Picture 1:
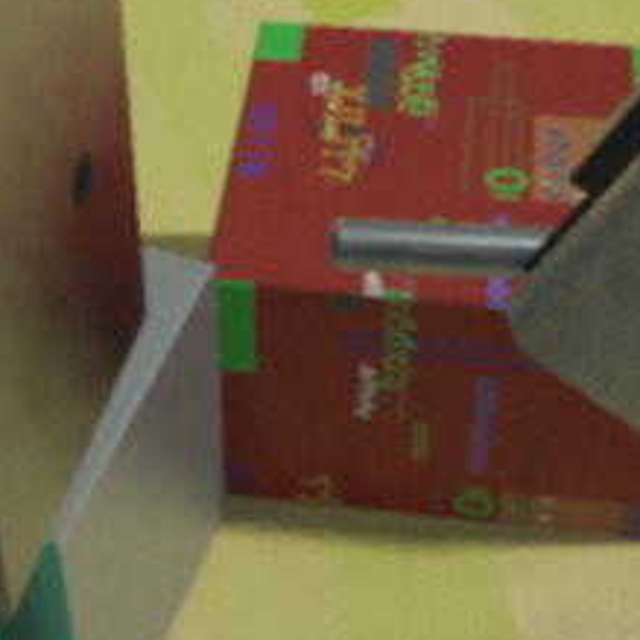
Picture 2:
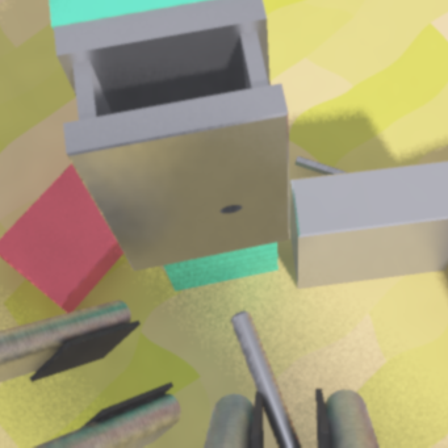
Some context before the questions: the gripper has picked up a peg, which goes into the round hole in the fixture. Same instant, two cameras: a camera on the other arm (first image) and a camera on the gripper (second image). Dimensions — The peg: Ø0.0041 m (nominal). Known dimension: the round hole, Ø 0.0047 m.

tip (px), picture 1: (330, 243)
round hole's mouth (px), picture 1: (82, 180)
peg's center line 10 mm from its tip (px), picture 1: (458, 250)
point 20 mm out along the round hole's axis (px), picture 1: (317, 222)
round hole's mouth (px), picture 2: (231, 209)
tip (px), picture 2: (239, 314)
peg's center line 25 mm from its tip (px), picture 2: (287, 440)
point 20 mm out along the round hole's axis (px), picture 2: (248, 303)
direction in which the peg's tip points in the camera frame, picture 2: [-0.38, -0.82, 0.43]
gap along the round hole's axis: 21.6 mm
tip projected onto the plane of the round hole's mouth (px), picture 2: (220, 211)
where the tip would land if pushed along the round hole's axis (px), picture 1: (73, 197)
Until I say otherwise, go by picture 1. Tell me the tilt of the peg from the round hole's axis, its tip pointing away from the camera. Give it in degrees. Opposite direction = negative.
-7
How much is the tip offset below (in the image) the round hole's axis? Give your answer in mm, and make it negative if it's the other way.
1.5
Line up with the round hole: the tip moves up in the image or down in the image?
up
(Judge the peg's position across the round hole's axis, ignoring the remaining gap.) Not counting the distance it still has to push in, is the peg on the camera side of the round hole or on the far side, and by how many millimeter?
On the camera side, 1.6 mm.
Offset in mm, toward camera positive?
1.6 mm
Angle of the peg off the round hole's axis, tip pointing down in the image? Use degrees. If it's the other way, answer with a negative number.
7
